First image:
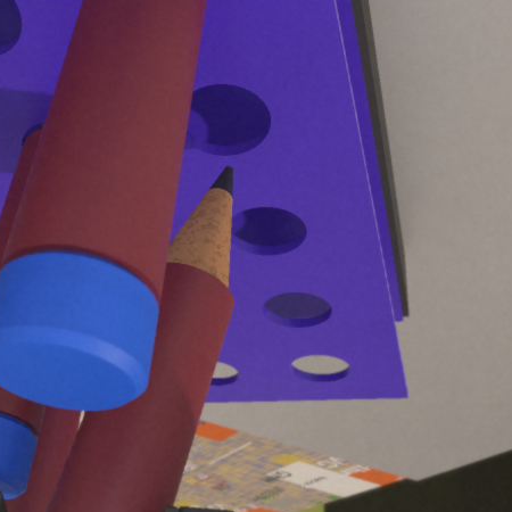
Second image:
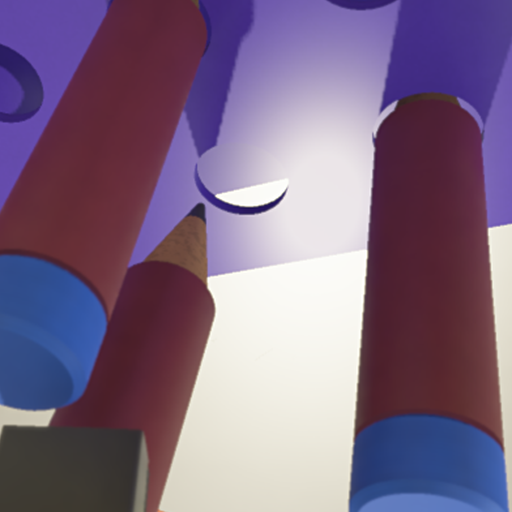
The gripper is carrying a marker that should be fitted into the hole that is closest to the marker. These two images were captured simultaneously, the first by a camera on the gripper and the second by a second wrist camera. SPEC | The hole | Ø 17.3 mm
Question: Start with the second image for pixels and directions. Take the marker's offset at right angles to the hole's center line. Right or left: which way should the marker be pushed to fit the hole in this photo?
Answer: It should be pushed to the right.
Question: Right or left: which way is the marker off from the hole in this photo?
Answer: It's off to the left.
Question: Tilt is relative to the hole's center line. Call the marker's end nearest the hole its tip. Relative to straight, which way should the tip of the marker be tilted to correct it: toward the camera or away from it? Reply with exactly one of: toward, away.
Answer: toward
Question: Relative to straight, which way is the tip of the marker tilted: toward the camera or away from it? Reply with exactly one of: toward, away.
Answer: away
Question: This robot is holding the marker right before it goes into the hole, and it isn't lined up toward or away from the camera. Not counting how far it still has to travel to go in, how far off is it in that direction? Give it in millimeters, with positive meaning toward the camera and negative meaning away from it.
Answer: -4 mm
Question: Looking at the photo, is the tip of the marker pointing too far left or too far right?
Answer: It's pointing too far right.
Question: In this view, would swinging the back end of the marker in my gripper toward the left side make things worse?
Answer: Yes
